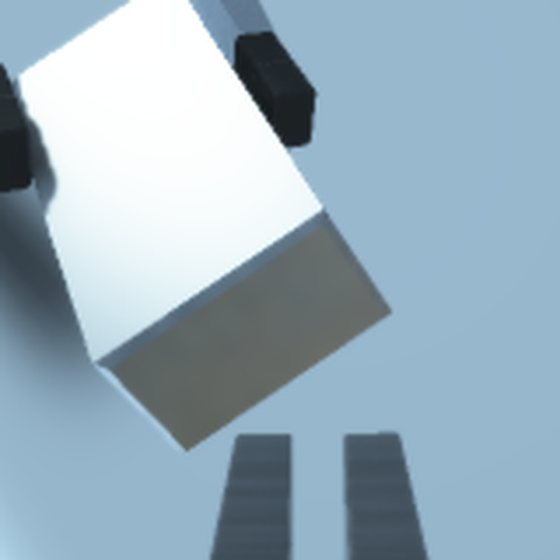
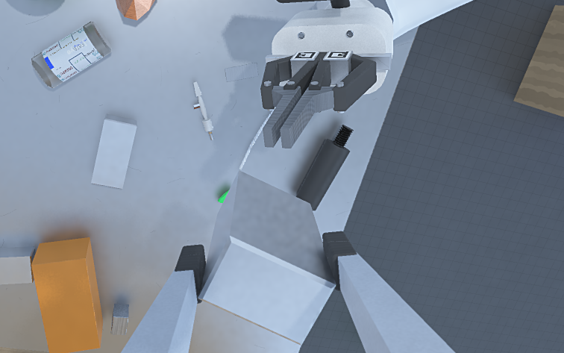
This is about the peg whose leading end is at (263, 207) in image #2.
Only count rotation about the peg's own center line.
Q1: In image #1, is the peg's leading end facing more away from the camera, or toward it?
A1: Toward
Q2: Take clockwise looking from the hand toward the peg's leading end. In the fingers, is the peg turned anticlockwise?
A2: No
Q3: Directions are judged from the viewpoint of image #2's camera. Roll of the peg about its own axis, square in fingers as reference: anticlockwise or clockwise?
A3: Clockwise
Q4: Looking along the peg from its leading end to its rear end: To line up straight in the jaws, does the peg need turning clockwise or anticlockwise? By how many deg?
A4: Clockwise, 32°
